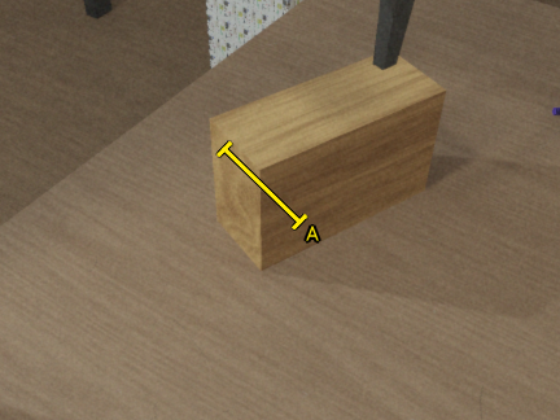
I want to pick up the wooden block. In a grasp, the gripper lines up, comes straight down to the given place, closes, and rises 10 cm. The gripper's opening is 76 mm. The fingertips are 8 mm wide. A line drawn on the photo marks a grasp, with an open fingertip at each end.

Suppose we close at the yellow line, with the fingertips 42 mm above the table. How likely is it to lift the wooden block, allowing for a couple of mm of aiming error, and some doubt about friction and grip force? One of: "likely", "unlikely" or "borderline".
likely
